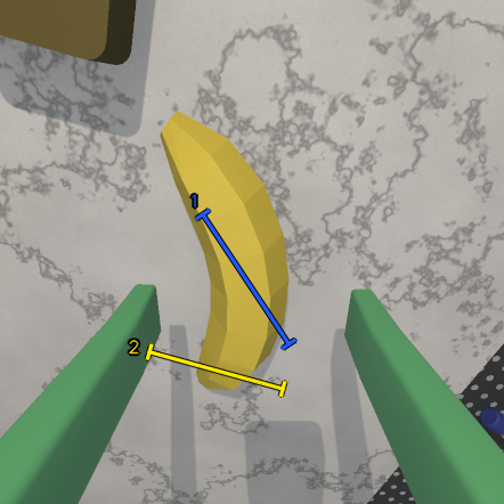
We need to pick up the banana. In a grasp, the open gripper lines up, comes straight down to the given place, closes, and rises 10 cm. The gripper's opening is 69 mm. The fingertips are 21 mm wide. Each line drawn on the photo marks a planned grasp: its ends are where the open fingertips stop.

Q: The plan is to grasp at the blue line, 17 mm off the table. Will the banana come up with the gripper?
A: No
